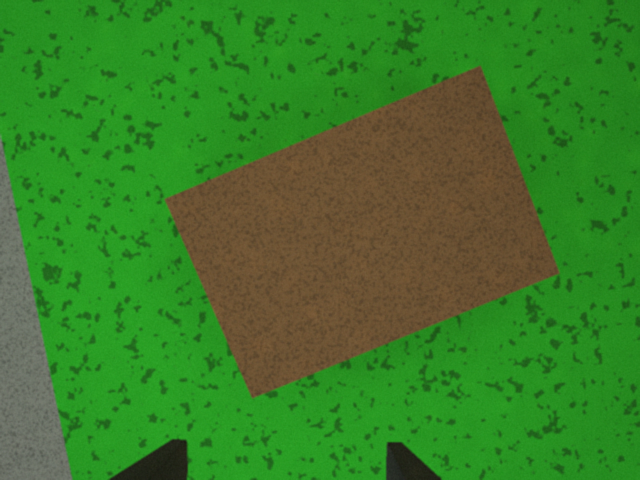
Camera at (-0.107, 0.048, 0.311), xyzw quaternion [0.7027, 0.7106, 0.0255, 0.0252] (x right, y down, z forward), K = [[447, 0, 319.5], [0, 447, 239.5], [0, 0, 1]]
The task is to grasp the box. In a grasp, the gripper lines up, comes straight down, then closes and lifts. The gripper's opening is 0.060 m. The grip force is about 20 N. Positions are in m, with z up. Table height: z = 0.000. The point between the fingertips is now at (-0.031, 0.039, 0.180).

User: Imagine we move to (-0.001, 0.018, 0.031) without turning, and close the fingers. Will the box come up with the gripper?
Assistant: No.

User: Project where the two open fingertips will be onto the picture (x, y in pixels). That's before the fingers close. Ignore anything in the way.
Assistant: (223, 373) and (317, 374)

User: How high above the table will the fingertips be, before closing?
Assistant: 0.031 m
